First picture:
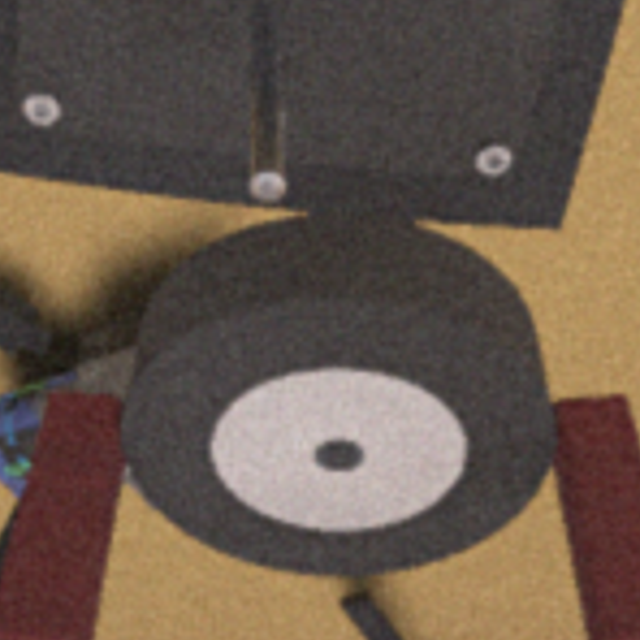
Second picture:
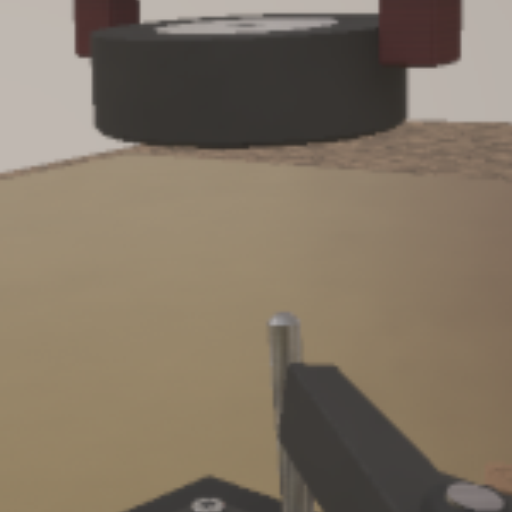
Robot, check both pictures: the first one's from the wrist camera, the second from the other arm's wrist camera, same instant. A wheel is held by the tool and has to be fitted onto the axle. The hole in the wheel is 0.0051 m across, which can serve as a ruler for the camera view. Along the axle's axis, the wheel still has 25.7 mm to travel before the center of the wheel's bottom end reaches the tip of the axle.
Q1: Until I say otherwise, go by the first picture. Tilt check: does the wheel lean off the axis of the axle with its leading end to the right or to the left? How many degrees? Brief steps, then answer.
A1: Leading end at (338, 363)
10 mm back along its center line: (338, 429)
If it were straight, that would be at (345, 428)
The difference has a component of 6.7 px to the left
At about 10.05 px/mm, that's 6.7 / 10.05 = 0.7 mm
Its rear end leans asin(0.7 / 10) = 4° that way, so its leading end points to the right
So: Right, 4°

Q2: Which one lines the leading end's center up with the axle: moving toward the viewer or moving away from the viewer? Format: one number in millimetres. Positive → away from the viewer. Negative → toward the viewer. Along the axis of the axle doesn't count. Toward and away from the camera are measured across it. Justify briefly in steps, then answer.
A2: The first picture: leading end at (338, 363), axle at (267, 191)
The second picture: leading end at (247, 123), axle at (282, 314)
Let g be the gap along the axis, d the offset away from the first picture's camera, and s the offset to the right in the first picture
s ≈ 6.8 mm
In the first picture it looks 19.0 mm out along the axis: 0.58 g + 0.82 d - 0.03 s = 19.0
In the second picture it looks 27.0 mm out along the axis: 0.96 g + 0.23 d + 0.14 s = 27.0
Solving: g = 25.9 mm, d = 5.1 mm
So: -5.1

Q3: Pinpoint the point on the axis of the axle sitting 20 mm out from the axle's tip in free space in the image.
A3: (270, 295)

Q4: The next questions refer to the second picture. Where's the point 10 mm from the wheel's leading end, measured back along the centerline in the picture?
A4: (245, 52)

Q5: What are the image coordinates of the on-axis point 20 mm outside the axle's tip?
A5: (271, 171)

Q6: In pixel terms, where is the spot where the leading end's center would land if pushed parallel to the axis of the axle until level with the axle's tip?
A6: (261, 300)

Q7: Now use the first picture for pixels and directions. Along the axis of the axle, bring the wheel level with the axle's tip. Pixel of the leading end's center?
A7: (324, 223)

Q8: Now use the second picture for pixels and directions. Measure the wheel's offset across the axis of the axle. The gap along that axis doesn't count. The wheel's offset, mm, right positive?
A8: -2.8 mm

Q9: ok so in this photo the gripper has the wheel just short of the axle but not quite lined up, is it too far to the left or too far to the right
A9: too far to the left
